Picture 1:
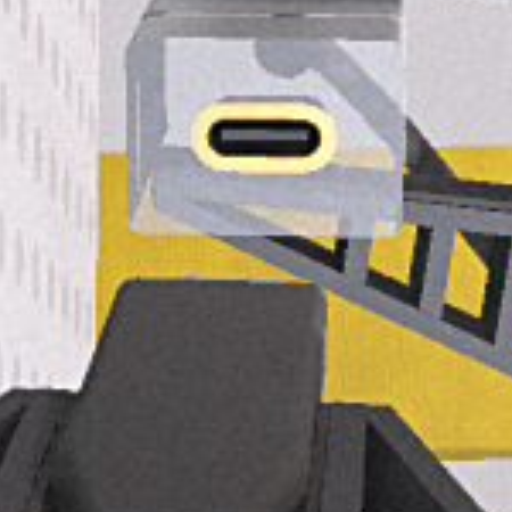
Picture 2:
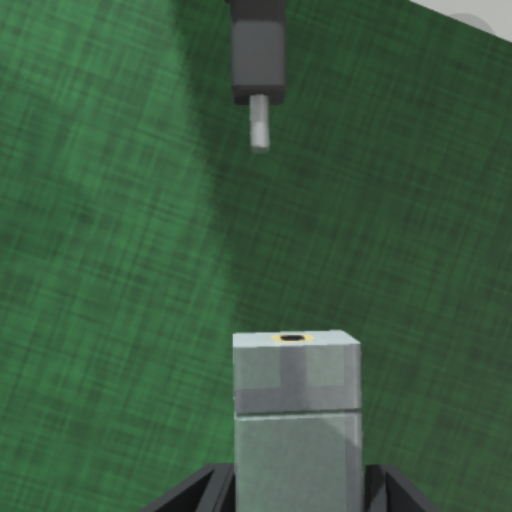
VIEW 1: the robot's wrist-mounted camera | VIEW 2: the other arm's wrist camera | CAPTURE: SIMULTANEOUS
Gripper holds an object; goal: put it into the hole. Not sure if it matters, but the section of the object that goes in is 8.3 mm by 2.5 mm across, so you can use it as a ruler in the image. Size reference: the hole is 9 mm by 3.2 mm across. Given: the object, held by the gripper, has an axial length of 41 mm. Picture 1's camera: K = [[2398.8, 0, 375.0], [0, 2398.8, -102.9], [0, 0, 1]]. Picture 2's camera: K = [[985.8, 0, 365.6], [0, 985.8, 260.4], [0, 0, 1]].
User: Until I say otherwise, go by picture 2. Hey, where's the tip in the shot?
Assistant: [259, 150]

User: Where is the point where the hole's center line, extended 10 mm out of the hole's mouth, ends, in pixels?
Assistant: [291, 263]

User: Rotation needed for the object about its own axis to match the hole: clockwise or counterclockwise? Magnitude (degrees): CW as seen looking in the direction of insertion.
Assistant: Counterclockwise, 1.0°

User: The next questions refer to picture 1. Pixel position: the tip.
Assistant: [230, 292]

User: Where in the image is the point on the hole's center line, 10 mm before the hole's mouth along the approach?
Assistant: [255, 174]

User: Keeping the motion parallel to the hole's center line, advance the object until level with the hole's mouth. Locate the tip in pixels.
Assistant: [255, 185]

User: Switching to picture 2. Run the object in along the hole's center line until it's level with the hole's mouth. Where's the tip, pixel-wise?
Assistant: [263, 338]

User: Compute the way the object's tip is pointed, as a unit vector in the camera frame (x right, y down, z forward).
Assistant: [0.02, 1.00, 0.01]

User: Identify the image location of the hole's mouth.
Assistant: [292, 338]

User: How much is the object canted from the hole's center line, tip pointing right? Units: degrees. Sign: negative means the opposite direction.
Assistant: 0.0

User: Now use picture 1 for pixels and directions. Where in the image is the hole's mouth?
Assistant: [264, 137]

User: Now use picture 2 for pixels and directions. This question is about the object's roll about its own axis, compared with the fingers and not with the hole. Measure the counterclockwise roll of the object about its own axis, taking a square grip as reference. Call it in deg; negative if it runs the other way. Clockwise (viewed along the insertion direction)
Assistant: +0.9

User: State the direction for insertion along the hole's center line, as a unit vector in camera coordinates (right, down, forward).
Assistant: [0.02, 1.00, 0.01]

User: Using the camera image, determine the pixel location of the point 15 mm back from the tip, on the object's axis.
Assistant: [257, 37]

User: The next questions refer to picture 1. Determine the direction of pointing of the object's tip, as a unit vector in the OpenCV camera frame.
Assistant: [0.02, -0.17, 0.98]
